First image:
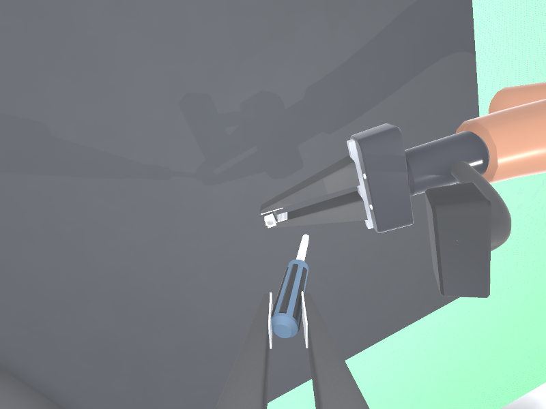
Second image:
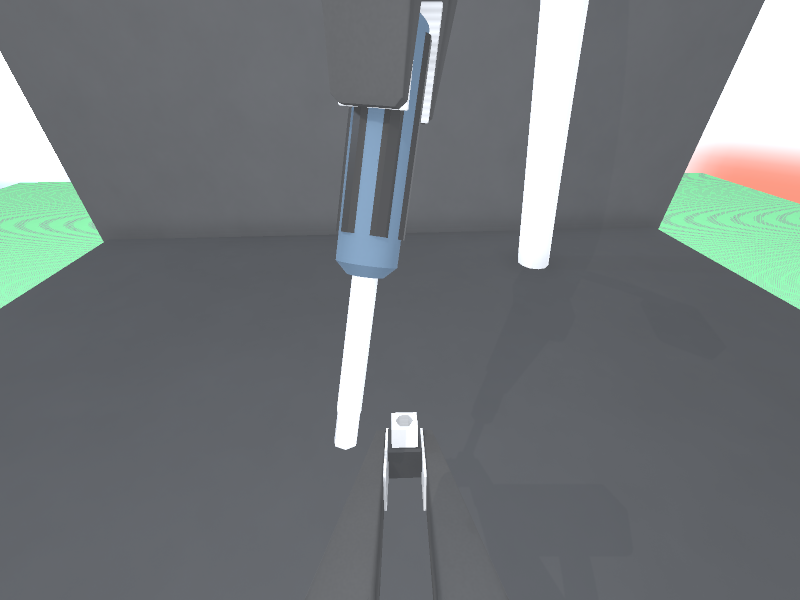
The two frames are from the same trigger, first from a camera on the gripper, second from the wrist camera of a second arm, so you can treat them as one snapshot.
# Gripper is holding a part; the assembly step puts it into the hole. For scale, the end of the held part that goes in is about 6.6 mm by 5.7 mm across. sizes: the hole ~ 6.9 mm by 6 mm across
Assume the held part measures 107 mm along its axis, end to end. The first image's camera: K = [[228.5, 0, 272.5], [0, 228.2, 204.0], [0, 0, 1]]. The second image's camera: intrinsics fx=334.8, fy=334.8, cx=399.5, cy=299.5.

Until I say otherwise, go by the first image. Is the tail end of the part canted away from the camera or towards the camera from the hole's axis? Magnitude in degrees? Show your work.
Tip at (306, 236)
50 mm back along its center line: (298, 267)
If it were straight, that would be at (315, 272)
The difference has a component of 5.1 px towards the camera
At about 1.03 px/mm, that's 5.1 / 1.03 = 5.0 mm
Its tail end leans asin(5.0 / 50) = 6° that way, so its tip points away from the camera
Answer: towards, 6°

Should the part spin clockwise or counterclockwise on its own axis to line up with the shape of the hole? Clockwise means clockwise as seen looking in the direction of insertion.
counterclockwise

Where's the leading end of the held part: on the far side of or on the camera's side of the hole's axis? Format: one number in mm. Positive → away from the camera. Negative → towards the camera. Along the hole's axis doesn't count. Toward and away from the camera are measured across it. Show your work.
The first image: tip at (306, 236), hole at (270, 222)
The second image: tip at (345, 443), hole at (404, 420)
Let g be the gap along the axis, d the offset away from the first image's camera, and s the offset to the right in the first image
s ≈ 32.9 mm
In the first image it looks 14.2 mm out along the axis: 0.48 g + 0.87 d - 0.13 s = 14.2
In the second image it looks -5.9 mm out along the axis: 0.74 g + 0.13 d - 0.66 s = -5.9
Solving: g = 19.5 mm, d = 10.5 mm
Answer: 10.5

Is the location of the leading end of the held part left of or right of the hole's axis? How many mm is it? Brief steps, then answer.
Tip at (306, 236), hole at (270, 222)
Gap along the axis ≈ 19.6 mm
Pushed straight in, it lands at (303, 226)
Its miss has a component of 31.8 px right
Scale that way ≈ 0.97 px/mm
Offset = 31.8 / 0.97 = 32.8 mm
Answer: right, 32.8 mm

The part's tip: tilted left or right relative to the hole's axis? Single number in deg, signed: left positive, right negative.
-15

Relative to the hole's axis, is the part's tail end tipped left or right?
left
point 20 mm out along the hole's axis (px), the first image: (270, 232)
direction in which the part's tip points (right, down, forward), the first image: [0.25, -0.35, 0.91]
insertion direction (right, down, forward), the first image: [-0.02, -0.41, 0.91]
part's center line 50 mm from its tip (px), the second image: (366, 264)
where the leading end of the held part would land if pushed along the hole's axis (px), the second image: (349, 493)

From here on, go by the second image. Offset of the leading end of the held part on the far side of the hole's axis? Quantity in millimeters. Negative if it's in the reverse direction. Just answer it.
-28.5

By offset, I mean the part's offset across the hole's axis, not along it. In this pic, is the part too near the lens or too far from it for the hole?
Too near
